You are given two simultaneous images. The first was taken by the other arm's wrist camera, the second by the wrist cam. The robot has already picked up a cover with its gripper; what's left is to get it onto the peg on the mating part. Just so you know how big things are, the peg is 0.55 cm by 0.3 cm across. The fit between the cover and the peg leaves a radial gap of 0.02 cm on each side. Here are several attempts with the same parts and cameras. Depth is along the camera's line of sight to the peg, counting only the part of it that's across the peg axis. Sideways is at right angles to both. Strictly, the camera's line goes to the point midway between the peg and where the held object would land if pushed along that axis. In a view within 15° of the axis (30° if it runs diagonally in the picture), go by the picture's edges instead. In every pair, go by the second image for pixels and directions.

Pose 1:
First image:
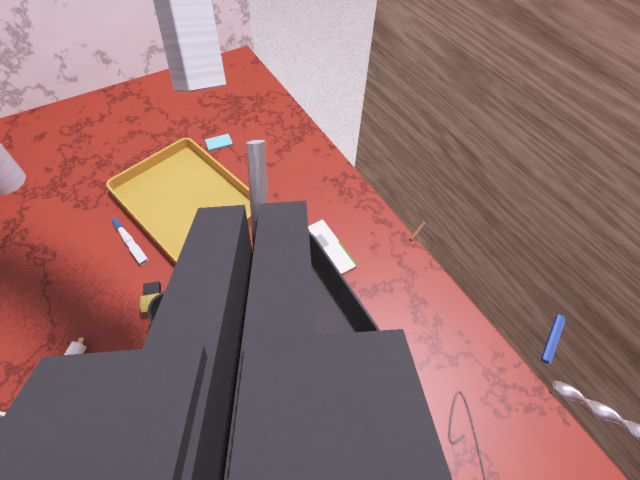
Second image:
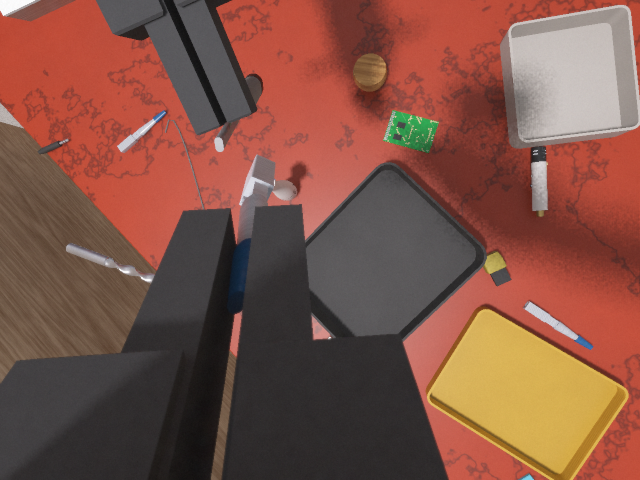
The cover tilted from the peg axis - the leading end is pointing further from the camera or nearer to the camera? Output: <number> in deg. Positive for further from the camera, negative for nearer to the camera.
7
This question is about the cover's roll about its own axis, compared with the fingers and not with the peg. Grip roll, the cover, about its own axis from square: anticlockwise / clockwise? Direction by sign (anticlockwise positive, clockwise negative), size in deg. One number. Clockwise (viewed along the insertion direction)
-28
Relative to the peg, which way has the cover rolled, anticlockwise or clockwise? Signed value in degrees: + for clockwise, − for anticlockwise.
28
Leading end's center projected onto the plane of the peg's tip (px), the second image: (264, 159)

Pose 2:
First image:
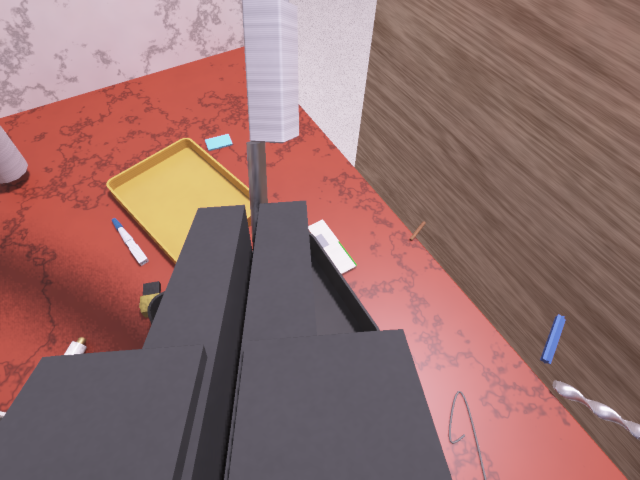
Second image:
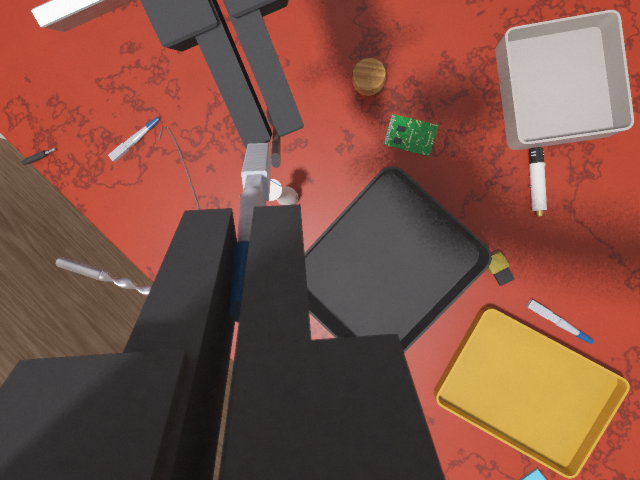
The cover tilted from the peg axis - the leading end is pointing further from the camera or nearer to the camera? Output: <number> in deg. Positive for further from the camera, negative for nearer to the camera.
0
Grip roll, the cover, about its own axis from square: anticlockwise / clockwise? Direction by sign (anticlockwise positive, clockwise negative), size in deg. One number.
0
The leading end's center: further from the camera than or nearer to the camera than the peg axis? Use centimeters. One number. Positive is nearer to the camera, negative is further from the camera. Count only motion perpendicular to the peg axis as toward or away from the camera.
0.12
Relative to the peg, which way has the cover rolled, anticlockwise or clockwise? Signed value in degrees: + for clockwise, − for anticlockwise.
0
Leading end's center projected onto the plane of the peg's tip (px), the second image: (259, 155)
